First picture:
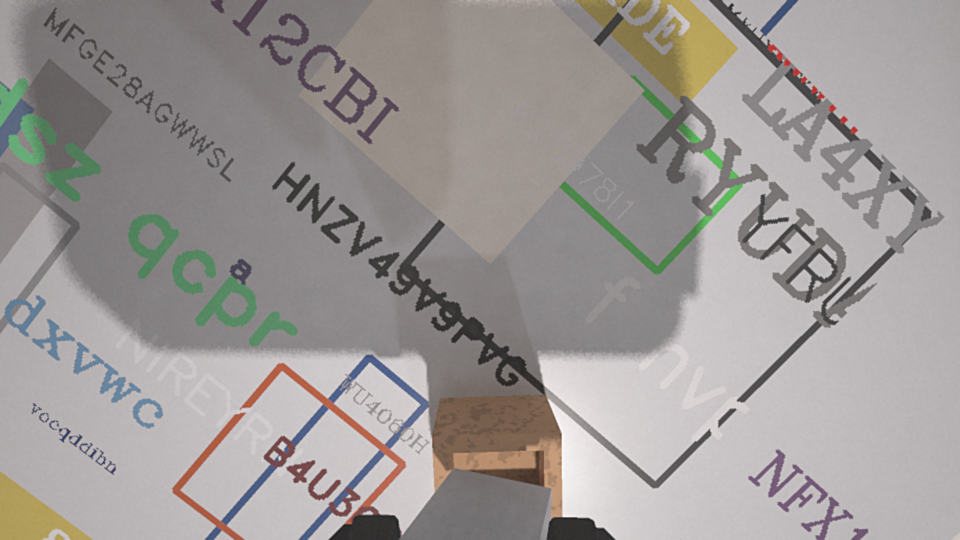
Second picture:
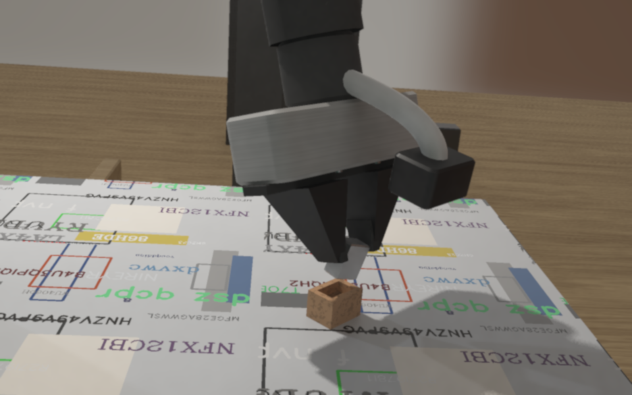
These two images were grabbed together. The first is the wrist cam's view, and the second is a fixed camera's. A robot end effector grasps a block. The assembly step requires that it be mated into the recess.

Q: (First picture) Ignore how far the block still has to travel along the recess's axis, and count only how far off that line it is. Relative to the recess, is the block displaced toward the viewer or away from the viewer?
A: Toward the viewer

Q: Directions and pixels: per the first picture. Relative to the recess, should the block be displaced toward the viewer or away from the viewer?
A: Away from the viewer

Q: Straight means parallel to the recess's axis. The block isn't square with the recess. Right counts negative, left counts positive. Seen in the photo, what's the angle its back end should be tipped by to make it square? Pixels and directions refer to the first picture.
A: -18°

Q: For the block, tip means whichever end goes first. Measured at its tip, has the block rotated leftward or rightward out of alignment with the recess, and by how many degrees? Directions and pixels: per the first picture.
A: Rightward, 18°

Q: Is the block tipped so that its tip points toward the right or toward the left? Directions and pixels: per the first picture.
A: Its tip points toward the right.

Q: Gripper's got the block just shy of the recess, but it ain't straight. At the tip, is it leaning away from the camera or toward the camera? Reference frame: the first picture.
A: Away

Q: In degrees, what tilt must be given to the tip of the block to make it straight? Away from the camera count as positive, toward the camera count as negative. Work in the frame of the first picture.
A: -9°

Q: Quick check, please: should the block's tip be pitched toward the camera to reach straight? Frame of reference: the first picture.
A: Yes

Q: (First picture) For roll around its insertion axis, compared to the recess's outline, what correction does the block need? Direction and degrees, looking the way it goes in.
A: Counterclockwise 3°

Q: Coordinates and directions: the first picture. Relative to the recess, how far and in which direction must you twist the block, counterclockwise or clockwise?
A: Twist it 3° counterclockwise.
